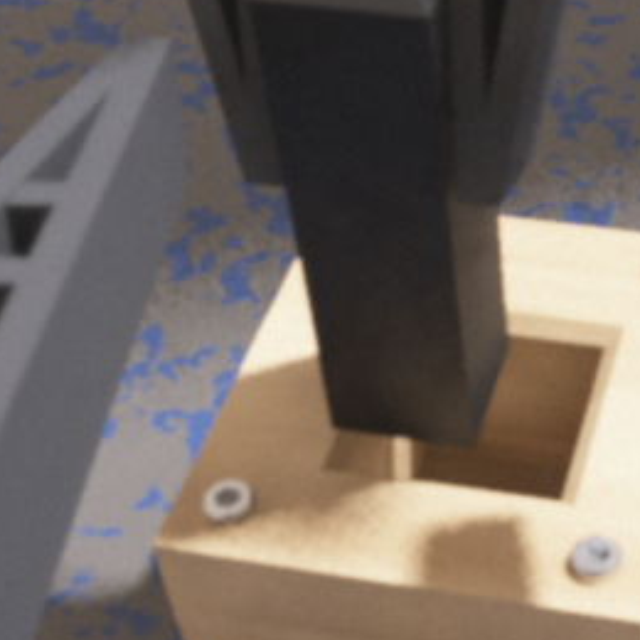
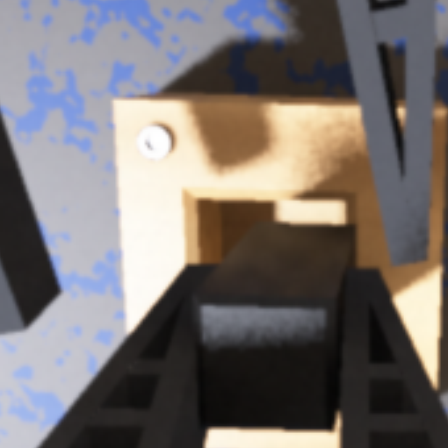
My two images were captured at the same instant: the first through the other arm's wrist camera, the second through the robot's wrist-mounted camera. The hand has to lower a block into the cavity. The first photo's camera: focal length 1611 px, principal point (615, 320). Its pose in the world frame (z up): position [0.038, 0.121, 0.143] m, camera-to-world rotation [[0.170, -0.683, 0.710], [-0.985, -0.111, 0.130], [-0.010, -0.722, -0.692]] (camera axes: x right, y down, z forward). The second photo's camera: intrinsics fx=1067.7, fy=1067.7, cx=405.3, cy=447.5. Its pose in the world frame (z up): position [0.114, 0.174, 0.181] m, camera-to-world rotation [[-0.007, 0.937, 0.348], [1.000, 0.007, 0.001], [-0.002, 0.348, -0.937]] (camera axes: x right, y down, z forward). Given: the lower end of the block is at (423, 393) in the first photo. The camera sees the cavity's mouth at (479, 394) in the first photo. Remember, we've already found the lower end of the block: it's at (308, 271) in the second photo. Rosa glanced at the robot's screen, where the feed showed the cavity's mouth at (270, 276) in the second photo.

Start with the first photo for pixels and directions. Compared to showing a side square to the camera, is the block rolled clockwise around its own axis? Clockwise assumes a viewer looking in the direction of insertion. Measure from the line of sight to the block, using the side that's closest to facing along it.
yes
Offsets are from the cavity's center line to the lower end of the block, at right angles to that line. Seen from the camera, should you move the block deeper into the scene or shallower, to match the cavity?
Shallower
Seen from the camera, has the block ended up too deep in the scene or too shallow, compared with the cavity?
Too deep
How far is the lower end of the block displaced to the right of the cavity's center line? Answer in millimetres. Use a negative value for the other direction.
-5.4
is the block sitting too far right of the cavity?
no
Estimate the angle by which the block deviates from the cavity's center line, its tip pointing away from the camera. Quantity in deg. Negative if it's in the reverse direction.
0
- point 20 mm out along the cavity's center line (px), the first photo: (464, 243)
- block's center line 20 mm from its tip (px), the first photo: (403, 241)
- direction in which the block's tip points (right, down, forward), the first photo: [0.01, 0.72, 0.69]
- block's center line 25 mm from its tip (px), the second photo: (290, 310)
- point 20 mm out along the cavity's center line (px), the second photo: (251, 307)
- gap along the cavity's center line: 0.1 mm
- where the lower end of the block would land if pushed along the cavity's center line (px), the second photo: (308, 270)
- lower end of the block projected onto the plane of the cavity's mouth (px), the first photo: (423, 394)
